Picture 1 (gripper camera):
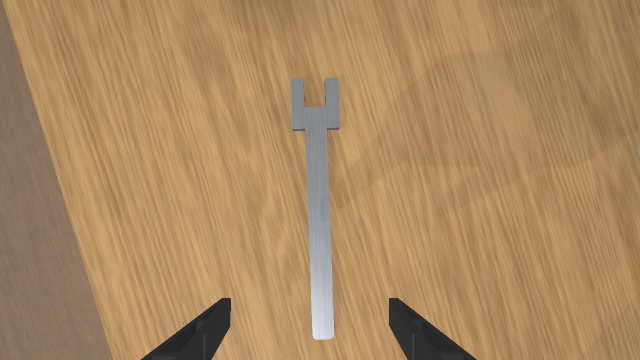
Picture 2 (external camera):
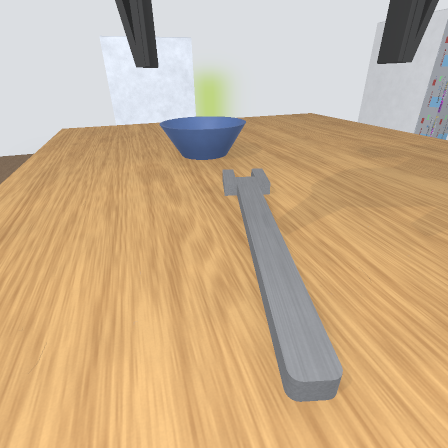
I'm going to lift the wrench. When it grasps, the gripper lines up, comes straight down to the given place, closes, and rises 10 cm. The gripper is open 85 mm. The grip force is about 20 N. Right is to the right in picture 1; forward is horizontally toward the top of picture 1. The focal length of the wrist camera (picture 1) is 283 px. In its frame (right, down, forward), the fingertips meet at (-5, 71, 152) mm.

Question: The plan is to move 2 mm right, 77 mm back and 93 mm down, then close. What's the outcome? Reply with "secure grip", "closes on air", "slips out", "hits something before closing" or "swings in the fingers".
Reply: closes on air

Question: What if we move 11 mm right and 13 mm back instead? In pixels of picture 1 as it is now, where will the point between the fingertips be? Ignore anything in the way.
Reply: (331, 336)

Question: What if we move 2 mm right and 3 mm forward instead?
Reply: (314, 305)

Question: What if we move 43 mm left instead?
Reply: (229, 312)

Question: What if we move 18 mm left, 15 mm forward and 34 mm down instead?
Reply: (282, 265)
